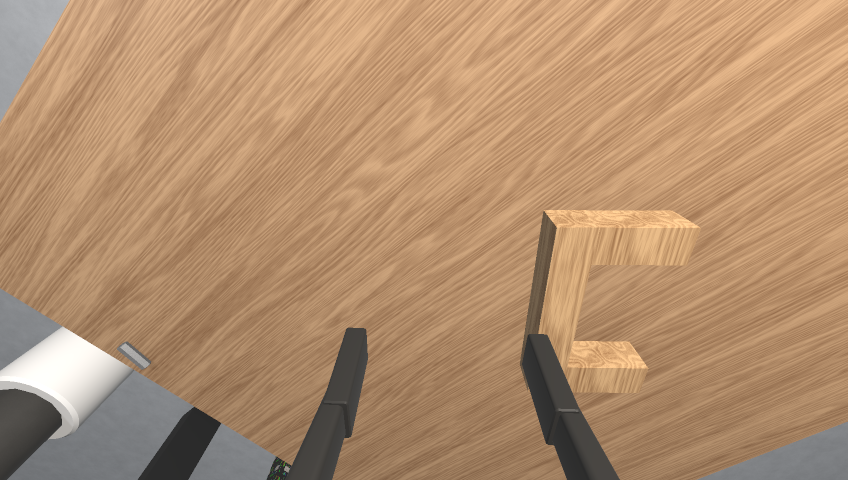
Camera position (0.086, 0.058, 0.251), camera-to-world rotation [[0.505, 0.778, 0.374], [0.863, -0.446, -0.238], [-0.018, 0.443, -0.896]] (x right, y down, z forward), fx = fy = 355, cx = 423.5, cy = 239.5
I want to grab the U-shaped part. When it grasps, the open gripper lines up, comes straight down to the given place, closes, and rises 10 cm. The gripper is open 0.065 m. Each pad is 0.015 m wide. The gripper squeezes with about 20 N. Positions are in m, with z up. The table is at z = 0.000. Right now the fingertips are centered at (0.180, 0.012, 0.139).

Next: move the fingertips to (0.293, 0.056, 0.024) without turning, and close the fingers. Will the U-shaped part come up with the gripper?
Yes.

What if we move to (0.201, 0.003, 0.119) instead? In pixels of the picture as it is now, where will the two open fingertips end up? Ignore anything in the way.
(383, 351) and (515, 355)

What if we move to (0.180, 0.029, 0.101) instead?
(408, 277) and (539, 281)

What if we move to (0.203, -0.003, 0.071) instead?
(386, 300) and (492, 303)

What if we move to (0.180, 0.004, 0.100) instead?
(367, 296) and (493, 300)
